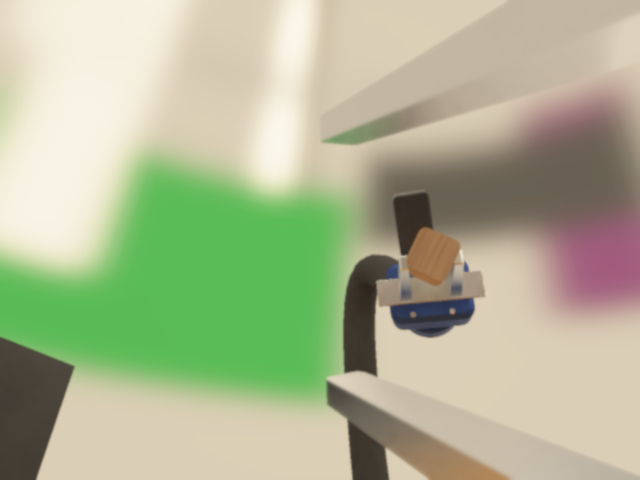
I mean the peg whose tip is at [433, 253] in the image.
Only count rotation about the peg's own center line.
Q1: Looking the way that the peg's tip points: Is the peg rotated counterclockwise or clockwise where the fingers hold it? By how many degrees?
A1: 31 degrees counterclockwise
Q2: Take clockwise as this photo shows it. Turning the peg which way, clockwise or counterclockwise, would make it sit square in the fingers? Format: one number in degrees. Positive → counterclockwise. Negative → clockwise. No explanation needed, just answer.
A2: +31
